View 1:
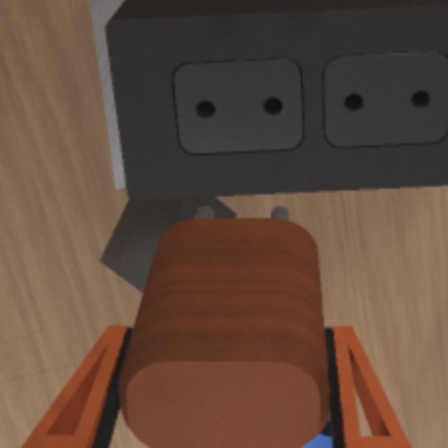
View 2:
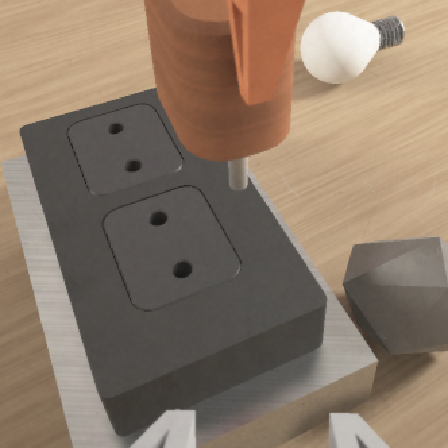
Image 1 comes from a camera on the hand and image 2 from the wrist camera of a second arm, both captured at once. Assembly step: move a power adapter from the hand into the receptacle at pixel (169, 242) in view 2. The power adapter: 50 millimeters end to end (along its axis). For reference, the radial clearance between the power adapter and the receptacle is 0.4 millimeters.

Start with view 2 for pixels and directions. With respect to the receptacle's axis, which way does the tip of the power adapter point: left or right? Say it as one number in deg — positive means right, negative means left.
-1
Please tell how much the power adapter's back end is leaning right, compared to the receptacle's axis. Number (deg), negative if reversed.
1
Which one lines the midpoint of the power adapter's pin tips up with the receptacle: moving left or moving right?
left
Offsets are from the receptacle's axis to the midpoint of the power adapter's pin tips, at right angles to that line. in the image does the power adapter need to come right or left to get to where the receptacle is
left
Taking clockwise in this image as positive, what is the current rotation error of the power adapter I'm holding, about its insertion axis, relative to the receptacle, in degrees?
+2°
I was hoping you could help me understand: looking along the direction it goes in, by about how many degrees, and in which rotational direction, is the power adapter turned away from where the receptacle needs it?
2° clockwise
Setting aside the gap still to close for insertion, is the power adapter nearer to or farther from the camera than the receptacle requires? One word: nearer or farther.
farther
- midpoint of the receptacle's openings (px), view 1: (239,107)
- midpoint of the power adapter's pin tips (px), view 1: (242,211)
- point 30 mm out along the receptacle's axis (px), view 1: (233,170)
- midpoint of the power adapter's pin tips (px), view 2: (224,159)
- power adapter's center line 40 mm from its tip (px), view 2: (217,19)
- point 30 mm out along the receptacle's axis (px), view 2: (154,160)
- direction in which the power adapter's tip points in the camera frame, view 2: [-0.01, 0.71, 0.71]
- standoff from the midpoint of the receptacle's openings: 22.2 mm
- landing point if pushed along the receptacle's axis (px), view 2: (228,218)
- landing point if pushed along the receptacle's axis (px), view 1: (245,161)
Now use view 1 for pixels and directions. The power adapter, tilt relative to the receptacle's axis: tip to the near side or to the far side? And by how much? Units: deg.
near side, 1 degree
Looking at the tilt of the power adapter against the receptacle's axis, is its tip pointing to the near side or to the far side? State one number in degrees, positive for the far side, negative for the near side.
-1
